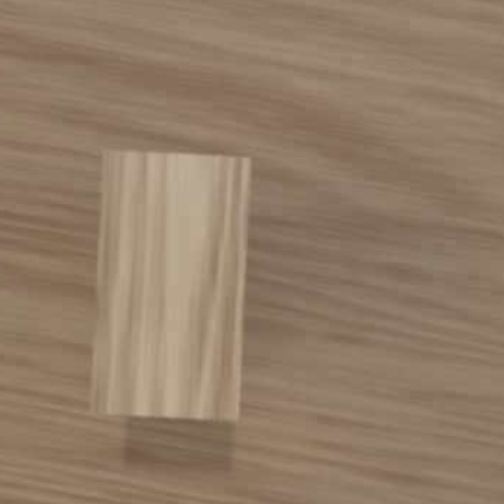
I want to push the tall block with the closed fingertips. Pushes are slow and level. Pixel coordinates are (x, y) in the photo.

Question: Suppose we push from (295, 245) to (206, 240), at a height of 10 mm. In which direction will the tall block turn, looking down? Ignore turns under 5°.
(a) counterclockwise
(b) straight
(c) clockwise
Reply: a
